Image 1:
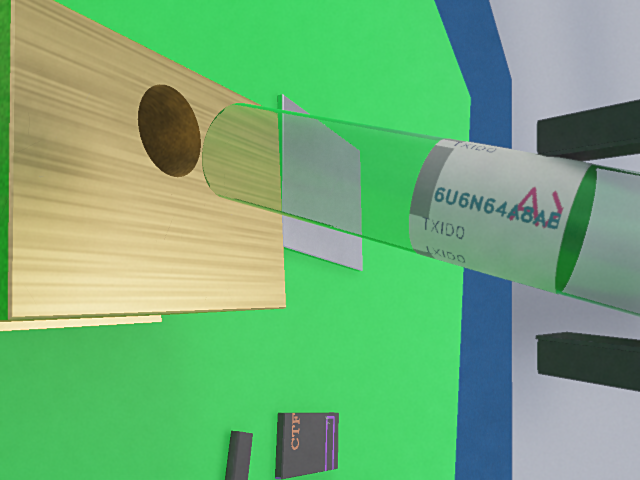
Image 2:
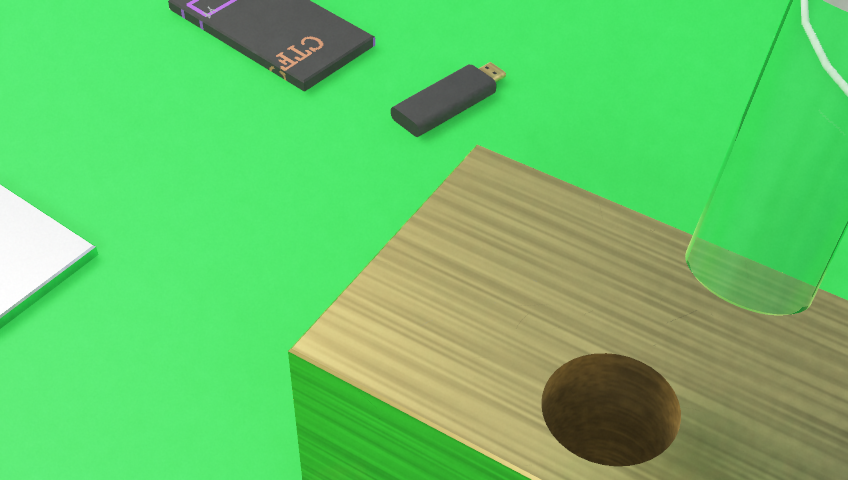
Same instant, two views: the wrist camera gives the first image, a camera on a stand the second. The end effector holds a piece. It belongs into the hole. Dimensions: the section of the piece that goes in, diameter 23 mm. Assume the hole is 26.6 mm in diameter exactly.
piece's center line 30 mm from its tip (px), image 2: [813, 129]
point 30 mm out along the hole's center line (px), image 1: [259, 110]
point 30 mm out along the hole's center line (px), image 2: [631, 304]

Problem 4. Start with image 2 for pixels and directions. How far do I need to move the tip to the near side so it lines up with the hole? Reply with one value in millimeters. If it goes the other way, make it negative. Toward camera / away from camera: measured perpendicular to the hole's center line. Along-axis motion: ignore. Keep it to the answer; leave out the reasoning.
10.4
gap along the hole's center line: 31.8 mm

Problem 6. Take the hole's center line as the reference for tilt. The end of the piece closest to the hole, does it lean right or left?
It leans left.
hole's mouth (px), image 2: [610, 407]
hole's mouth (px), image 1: [171, 131]
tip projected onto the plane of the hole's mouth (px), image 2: [714, 390]
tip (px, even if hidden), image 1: [233, 151]

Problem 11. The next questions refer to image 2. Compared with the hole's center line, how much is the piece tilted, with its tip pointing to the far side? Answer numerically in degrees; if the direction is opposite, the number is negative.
-19

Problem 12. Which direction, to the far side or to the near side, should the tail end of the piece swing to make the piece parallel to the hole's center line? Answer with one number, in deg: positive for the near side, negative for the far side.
19
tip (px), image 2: [746, 280]
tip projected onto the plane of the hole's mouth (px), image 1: [133, 170]

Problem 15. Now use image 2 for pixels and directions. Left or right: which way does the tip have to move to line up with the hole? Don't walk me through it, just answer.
left
